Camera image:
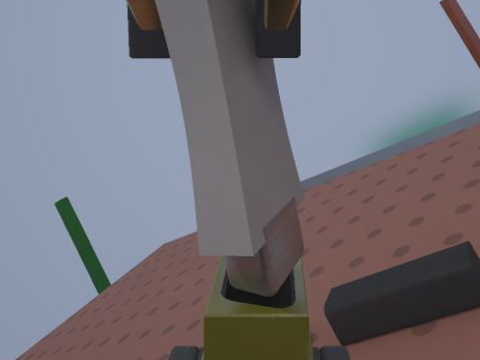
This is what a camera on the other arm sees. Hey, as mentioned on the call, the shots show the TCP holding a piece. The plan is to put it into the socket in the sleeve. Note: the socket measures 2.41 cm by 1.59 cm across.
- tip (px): (266, 271)
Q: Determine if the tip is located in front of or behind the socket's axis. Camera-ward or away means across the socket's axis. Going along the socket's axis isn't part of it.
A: in front
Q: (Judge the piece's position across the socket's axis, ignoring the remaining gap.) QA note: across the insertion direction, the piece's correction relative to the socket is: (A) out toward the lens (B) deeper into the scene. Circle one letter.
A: B
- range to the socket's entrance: 12.7 cm
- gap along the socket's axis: 4.8 mm
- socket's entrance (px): (259, 278)
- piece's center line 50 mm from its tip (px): (228, 65)
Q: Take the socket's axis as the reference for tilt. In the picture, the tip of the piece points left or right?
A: right
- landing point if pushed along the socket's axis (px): (266, 291)
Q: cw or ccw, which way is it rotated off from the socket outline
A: cw
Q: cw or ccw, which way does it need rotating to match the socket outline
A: ccw
